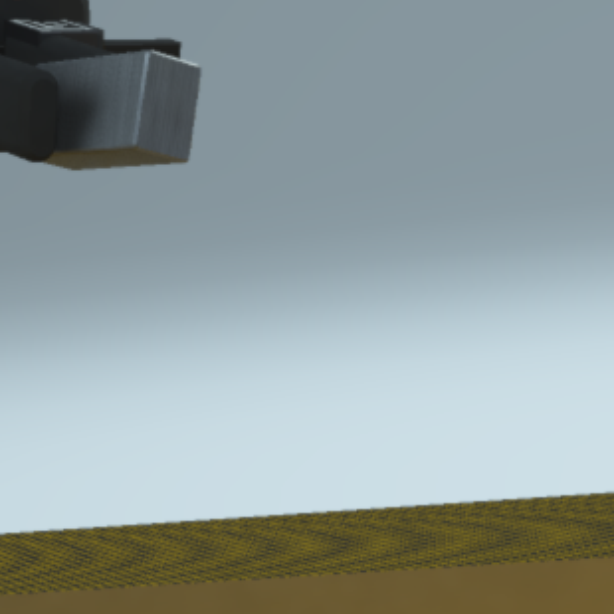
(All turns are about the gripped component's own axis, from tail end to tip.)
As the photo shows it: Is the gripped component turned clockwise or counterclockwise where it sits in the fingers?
Clockwise
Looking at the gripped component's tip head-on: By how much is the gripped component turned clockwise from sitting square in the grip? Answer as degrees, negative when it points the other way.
+16
